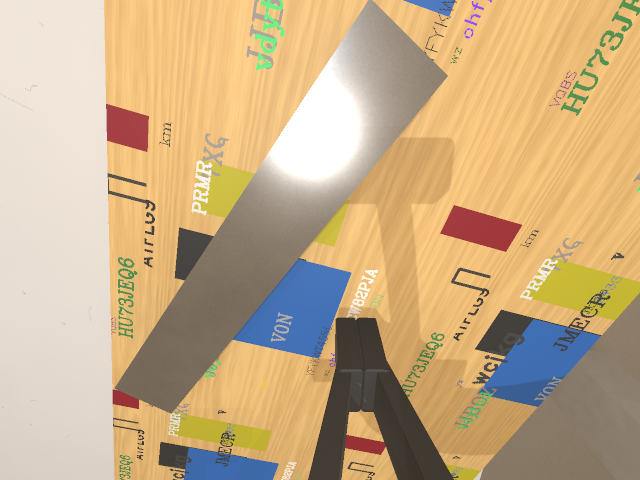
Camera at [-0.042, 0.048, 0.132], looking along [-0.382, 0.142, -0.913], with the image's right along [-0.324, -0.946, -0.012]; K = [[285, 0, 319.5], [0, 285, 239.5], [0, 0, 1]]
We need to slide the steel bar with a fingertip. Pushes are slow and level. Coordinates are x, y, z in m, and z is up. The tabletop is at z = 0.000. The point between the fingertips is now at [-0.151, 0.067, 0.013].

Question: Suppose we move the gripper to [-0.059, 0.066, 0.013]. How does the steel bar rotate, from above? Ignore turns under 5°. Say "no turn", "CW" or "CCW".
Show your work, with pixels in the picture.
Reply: The push goes from [354, 336] to [296, 170].
In the picture, it goes mostly up.
The center of mass is at [247, 255].
The push's line passes right of the center of mass.
Pushing up, right of the center of mass, turns it counterclockwise.
Answer: CCW

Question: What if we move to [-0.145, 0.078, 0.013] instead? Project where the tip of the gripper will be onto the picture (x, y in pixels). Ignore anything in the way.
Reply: [333, 333]

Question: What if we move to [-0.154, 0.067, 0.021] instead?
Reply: [358, 352]
